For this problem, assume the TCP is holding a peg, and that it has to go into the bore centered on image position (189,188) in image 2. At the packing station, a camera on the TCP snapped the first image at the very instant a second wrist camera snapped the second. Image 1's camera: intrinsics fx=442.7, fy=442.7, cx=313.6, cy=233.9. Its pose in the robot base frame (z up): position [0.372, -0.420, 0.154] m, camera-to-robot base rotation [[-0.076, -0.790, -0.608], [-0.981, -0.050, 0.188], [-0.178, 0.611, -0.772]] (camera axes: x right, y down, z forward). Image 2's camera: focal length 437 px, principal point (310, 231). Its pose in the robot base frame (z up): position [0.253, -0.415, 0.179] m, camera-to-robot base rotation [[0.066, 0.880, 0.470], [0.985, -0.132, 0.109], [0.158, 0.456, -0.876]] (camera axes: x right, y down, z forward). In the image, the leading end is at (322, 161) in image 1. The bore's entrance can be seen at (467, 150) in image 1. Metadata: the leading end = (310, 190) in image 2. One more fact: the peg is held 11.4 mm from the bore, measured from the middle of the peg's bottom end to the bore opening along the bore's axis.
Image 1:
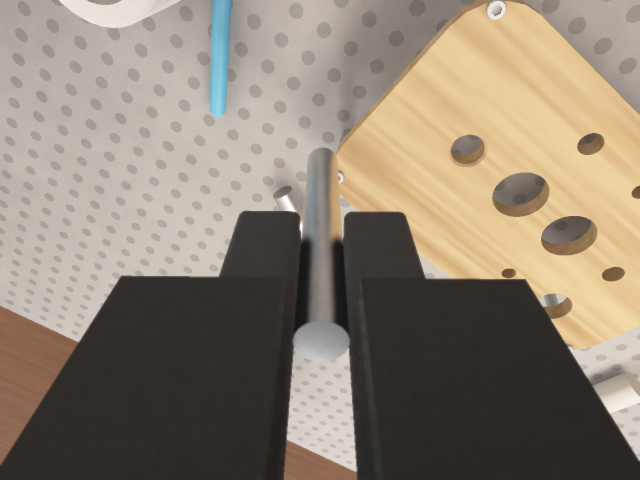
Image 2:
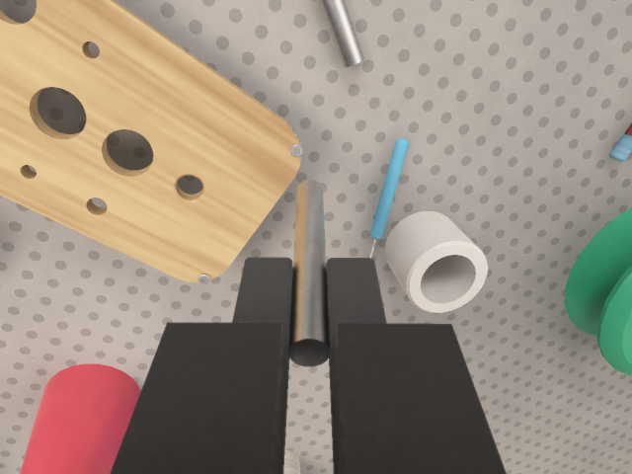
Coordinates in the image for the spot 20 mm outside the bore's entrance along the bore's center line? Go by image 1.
(474, 186)
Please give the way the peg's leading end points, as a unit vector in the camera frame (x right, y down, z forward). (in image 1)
[0.02, -0.53, 0.85]
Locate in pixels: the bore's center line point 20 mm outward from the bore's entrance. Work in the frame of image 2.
(184, 212)
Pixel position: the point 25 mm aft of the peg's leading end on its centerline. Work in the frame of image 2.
(309, 231)
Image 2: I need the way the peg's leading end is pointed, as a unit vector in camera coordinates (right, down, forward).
[0.00, -0.55, 0.83]
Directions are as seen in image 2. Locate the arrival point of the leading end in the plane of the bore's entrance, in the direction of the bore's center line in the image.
(305, 179)
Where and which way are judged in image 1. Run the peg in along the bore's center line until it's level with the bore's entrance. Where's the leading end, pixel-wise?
(328, 144)
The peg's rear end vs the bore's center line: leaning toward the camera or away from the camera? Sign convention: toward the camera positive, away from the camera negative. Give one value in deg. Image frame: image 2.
-6
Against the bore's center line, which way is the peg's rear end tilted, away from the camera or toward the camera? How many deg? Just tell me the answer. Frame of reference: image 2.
6° away
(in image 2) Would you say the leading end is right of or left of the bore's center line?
Right
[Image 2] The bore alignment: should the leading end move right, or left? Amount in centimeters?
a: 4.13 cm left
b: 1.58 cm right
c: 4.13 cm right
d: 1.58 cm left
a
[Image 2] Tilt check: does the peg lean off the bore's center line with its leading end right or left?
Right
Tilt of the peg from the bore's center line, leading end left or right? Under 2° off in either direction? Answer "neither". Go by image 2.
Right
